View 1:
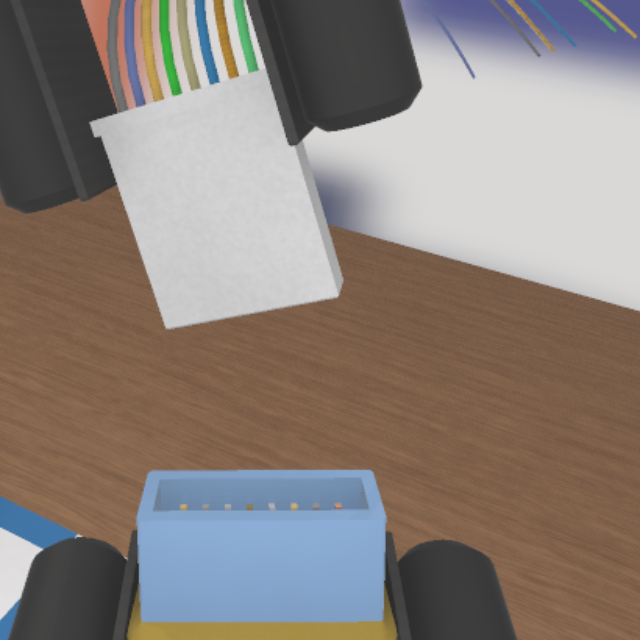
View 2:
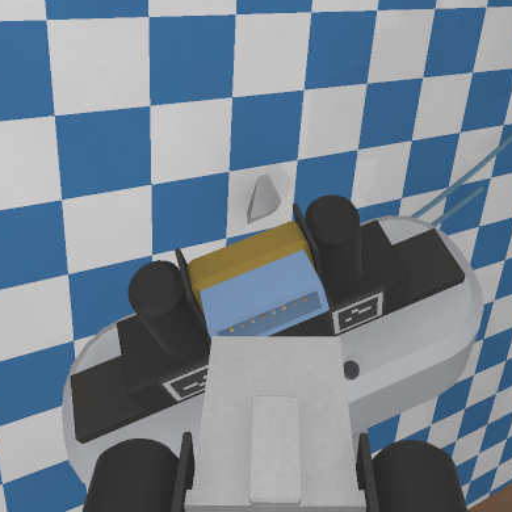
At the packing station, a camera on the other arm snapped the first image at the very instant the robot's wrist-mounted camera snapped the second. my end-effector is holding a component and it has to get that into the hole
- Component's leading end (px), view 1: x=254, y=306
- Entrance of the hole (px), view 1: x=260, y=493
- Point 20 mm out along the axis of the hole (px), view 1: x=259, y=325
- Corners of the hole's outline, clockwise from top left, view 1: x=160, y=478, x=361, y=477, x=369, y=509, x=152, y=510
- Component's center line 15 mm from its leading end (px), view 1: x=219, y=195
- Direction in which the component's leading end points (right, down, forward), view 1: [0.29, 0.95, 0.14]
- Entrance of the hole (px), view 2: x=270, y=319
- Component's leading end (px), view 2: x=275, y=344
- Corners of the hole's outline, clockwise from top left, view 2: x=216, y=332, x=316, y=290, x=321, y=307, x=223, y=349
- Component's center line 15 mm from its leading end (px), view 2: x=275, y=423
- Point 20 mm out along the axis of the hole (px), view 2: x=298, y=396
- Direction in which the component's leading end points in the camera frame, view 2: [0.00, -0.47, 0.88]
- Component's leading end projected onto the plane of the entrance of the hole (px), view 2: x=253, y=281
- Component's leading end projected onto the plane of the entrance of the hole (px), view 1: x=255, y=433

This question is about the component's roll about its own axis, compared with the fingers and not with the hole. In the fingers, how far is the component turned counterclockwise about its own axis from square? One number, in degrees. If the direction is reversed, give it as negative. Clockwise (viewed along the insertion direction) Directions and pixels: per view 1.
0.0

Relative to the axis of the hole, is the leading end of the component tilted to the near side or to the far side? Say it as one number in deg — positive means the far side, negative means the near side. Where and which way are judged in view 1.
-0.5

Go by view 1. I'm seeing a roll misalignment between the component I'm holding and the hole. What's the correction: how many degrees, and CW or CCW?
14.5° CCW

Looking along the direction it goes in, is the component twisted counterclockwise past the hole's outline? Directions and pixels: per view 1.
No.

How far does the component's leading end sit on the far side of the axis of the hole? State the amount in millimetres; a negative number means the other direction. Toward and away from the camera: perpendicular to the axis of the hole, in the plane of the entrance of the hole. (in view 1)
12

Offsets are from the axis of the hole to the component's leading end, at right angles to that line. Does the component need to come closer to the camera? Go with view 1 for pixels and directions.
Yes.

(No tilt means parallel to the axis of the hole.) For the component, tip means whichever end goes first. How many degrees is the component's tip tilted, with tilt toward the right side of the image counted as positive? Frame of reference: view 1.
16.3°

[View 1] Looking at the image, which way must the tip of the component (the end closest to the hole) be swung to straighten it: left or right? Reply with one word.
left

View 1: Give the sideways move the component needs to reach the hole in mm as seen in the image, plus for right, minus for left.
+1 mm

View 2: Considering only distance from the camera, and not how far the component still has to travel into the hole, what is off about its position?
It is too close to the camera

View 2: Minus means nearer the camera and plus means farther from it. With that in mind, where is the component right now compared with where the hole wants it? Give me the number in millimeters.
-12 mm

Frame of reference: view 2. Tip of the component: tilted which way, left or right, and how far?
16.3° to the right

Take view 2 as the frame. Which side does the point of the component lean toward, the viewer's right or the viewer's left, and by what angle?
The viewer's right, 16.3°
